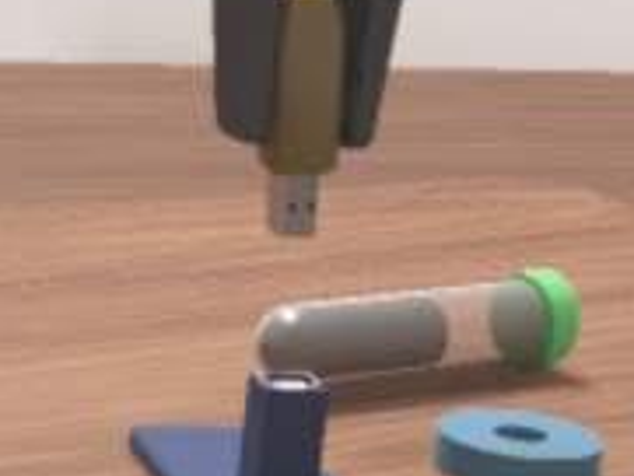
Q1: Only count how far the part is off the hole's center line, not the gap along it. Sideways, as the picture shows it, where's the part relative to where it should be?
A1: Too far left

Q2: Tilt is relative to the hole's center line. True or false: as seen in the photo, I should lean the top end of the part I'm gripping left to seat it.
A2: False

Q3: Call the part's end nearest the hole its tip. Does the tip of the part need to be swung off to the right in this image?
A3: No.

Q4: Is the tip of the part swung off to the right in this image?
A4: Yes.
